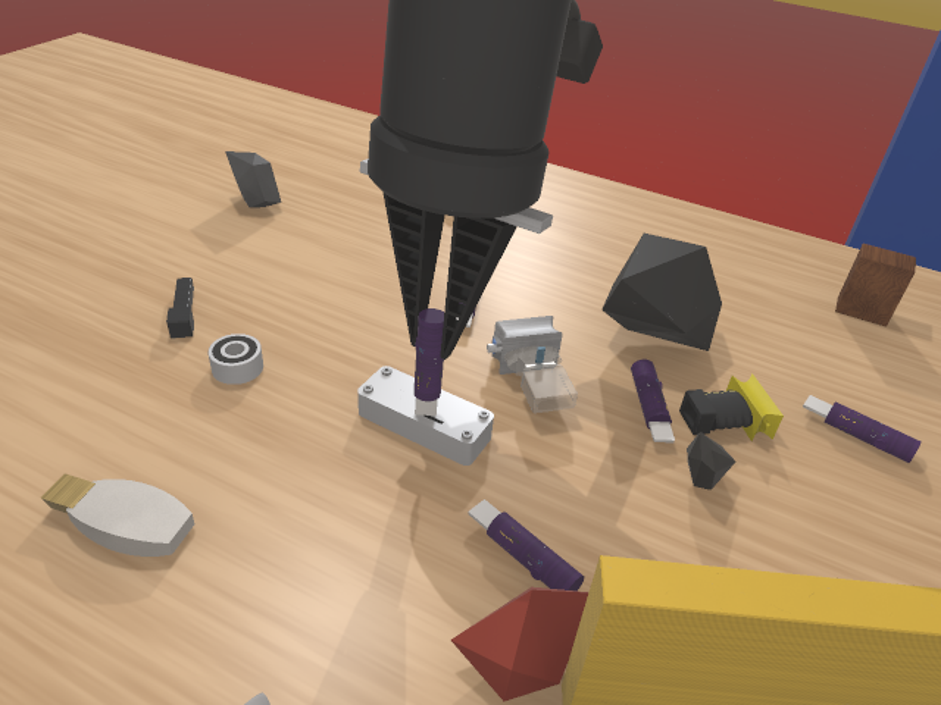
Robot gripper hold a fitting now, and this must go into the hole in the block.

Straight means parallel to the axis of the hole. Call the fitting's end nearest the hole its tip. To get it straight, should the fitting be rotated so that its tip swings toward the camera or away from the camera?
Away from the camera
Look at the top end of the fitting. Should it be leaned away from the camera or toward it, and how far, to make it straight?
Toward the camera, 4.7 degrees
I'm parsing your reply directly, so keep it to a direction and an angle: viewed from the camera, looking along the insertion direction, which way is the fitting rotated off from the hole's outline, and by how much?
counterclockwise 31.5°
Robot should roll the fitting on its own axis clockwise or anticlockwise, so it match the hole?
clockwise
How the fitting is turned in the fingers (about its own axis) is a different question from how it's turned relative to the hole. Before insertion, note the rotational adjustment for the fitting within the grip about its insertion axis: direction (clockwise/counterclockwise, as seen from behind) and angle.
Clockwise, 31.5°
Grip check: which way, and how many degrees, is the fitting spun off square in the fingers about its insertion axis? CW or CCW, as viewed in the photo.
CCW 31.5°
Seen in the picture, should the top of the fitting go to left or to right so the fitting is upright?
left
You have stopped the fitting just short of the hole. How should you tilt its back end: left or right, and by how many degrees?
Left, 1.6°
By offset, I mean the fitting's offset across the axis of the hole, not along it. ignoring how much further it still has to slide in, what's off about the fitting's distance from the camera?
it's too far
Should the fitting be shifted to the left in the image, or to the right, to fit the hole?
It should be shifted to the right.
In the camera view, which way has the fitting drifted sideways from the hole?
To the left
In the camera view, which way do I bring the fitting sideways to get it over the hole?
To the right
